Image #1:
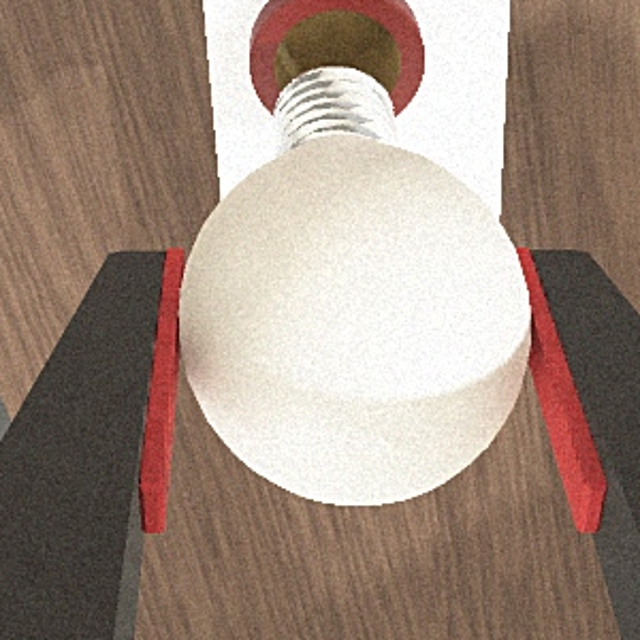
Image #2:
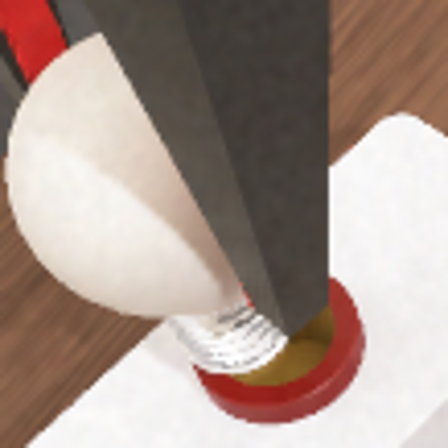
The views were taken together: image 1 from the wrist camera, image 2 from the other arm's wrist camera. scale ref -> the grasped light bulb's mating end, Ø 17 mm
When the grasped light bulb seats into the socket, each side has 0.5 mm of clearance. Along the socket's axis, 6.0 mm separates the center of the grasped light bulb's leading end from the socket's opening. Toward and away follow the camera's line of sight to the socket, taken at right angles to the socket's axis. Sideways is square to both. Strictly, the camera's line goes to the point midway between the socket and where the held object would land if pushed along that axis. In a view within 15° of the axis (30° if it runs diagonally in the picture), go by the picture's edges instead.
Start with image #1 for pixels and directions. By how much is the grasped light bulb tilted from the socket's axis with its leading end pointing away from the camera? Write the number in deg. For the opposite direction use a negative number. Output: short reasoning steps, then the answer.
If it were straight, the grasped light bulb would be seen about 33° from end-on
It's seen about 34° from end-on
Its rear end leans 34 - 33 = 1° farther from the camera, so its leading end points closer to the camera
Answer: -1
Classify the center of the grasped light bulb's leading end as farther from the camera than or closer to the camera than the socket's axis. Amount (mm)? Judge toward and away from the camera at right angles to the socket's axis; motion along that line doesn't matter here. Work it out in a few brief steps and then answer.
Image #1: leading end at (332, 114), socket at (337, 66)
Image #2: leading end at (238, 326), socket at (274, 333)
Let g be the gap along the axis, d the offset away from image #1's camera, and s the offset to the right in image #1
s ≈ -1.5 mm
In image #1 it looks 6.6 mm out along the axis: 0.51 g + 0.86 d + 0.01 s = 6.6
In image #2 it looks 2.9 mm out along the axis: 0.57 g - 0.4 d - 0.72 s = 2.9
Solving: g = 6.1 mm, d = 4.1 mm
Answer: Farther, 4.1 mm
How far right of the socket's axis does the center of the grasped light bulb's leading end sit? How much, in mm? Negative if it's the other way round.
-1.5
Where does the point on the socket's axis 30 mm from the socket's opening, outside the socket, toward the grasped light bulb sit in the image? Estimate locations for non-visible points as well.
(352, 194)
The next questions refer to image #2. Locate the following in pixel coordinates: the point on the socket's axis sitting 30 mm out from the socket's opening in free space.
(224, 216)
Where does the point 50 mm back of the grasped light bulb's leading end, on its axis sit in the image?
(136, 117)
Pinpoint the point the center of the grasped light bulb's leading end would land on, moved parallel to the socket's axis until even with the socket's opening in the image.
(248, 348)
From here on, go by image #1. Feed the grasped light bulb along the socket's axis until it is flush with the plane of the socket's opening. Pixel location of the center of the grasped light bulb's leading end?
(329, 91)
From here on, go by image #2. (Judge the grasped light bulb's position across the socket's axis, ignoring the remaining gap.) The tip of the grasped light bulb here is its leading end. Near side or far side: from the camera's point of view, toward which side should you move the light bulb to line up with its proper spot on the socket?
Far side
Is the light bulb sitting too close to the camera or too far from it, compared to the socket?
Too close
